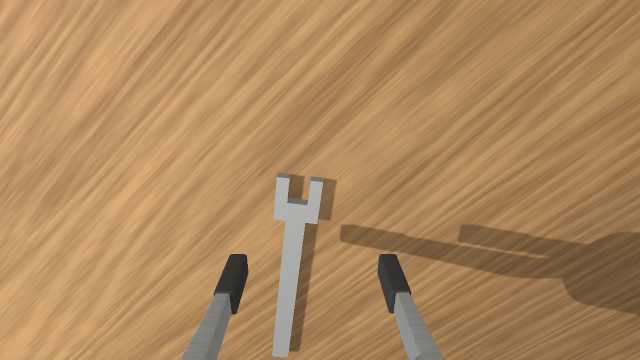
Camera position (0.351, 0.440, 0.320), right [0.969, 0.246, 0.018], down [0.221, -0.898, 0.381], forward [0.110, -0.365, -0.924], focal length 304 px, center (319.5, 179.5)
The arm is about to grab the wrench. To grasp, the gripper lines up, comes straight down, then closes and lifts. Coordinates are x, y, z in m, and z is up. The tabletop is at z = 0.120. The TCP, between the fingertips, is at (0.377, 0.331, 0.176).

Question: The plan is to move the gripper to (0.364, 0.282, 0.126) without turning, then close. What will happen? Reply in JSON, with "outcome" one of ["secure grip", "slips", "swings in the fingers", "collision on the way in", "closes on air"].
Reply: {"outcome": "secure grip"}
